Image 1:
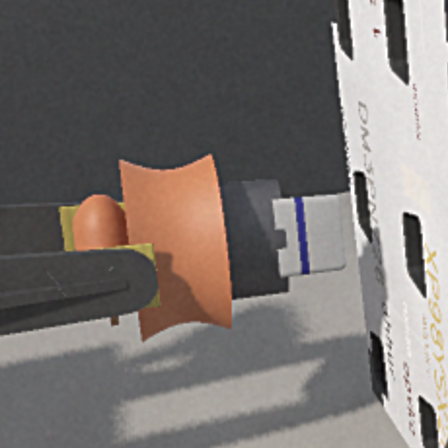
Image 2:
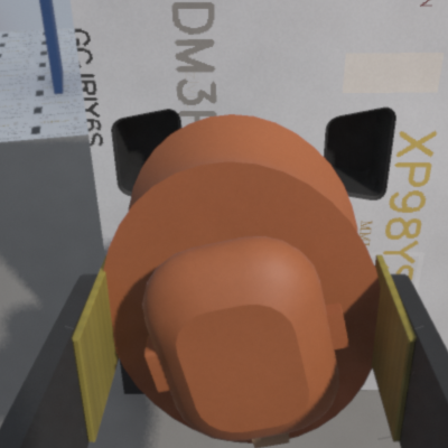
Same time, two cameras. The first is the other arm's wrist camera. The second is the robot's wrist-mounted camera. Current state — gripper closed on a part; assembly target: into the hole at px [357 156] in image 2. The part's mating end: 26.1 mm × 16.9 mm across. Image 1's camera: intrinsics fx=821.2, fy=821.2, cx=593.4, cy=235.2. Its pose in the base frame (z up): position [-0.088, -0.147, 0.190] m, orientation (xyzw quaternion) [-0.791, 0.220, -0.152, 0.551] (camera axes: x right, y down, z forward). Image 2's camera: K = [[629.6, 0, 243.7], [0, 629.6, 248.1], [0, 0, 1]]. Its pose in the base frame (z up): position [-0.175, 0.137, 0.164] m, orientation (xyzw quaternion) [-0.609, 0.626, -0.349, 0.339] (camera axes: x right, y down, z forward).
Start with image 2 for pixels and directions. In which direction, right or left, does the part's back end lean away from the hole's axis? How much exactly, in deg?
0°
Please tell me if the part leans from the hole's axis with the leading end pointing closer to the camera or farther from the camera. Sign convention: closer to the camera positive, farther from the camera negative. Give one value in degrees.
-4
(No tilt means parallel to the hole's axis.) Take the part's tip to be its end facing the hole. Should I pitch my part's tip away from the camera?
No.
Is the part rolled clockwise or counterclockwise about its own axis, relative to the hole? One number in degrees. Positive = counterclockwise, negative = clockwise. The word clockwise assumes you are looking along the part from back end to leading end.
13
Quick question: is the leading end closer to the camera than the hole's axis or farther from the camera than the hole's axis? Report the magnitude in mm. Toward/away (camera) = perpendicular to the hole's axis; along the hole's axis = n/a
9.1 mm closer
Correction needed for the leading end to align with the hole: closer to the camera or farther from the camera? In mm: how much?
9.1 mm farther
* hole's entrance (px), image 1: [414, 251]
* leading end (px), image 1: [337, 230]
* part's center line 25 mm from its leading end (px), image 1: [262, 238]
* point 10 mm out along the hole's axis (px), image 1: [384, 257]
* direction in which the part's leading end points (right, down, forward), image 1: [0.87, -0.11, 0.48]
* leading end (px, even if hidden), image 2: [244, 181]
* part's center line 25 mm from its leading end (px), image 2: [244, 223]
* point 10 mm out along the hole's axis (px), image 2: [364, 170]
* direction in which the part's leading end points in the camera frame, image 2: [0.00, -0.47, 0.88]
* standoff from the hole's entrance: 16.3 mm
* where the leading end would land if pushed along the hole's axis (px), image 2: [242, 156]
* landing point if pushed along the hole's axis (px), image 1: [383, 222]
